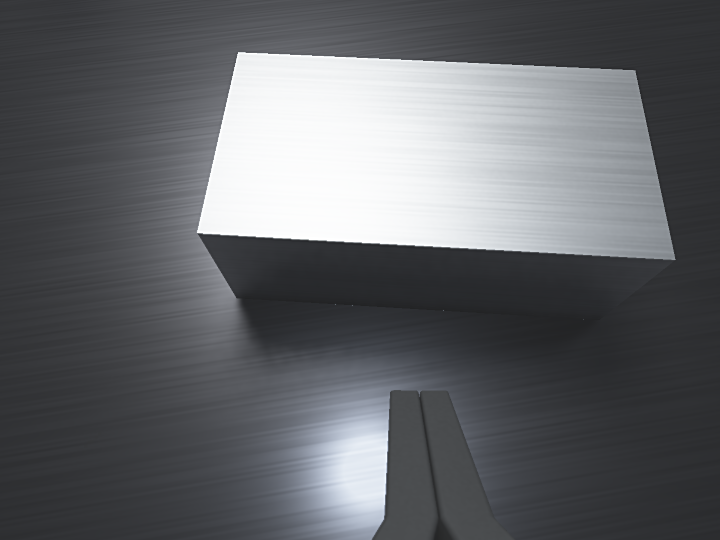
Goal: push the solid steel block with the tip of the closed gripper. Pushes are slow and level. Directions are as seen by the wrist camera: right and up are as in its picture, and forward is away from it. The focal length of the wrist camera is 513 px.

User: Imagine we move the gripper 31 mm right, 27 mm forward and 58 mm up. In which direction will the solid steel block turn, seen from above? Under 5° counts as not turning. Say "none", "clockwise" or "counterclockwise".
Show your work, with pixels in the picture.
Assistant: The push goes from (416, 437) to (535, 154).
In the picture, it goes mostly up.
The center of mass is at (424, 190). Projected to the push's height, it's at (421, 208).
The push's line passes right of the center of mass.
Pushing up, right of the center of mass, turns it counterclockwise.
Answer: counterclockwise

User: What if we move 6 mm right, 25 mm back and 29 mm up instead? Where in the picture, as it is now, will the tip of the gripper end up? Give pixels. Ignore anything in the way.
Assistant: (478, 288)
